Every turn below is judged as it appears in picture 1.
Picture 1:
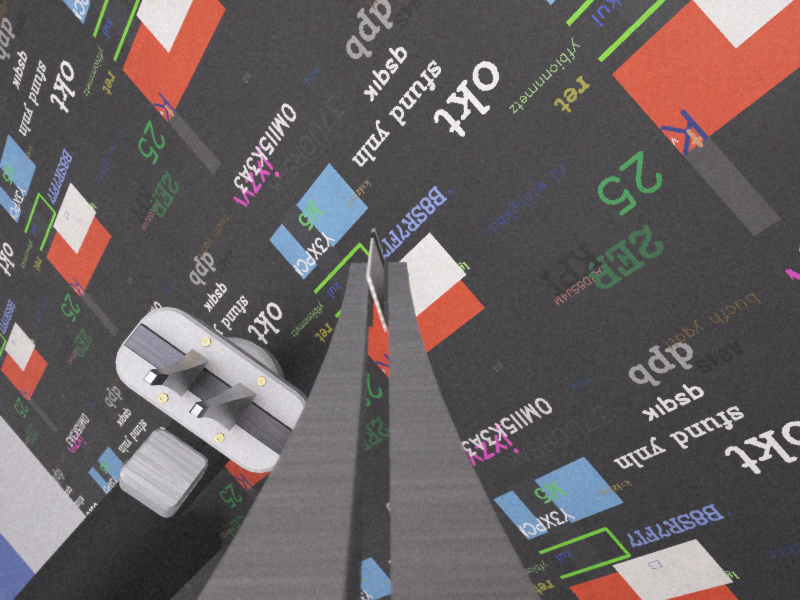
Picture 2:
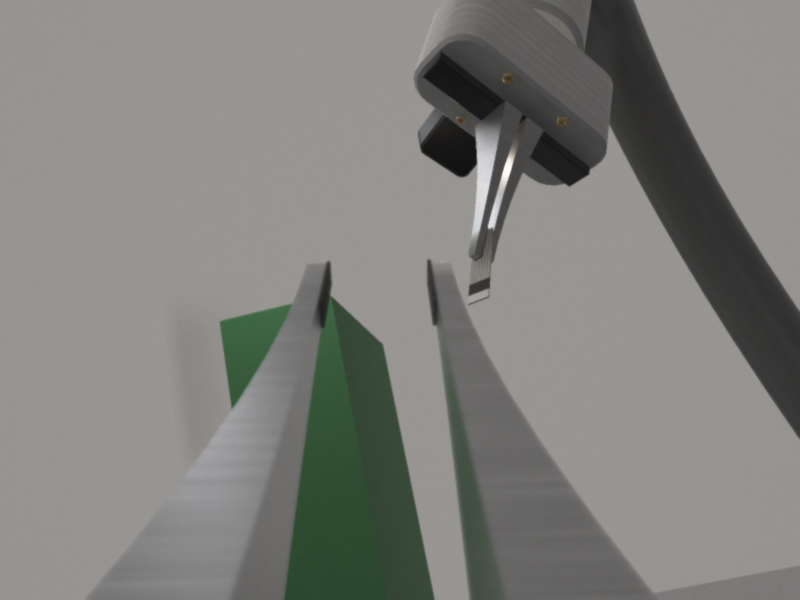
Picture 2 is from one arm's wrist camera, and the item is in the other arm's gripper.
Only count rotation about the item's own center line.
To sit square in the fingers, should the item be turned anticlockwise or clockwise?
clockwise
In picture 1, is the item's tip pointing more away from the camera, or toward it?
away
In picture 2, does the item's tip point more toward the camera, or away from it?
toward
